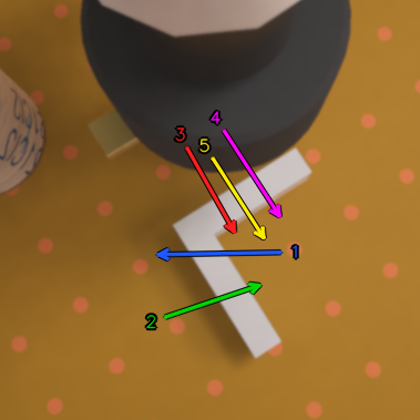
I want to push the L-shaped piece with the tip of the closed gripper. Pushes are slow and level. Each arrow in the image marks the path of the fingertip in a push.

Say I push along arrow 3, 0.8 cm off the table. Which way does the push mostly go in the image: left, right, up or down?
down

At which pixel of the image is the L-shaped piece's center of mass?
[238, 243]

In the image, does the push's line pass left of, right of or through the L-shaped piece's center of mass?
Through it

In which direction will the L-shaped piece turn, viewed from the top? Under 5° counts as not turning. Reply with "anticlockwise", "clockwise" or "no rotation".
no rotation
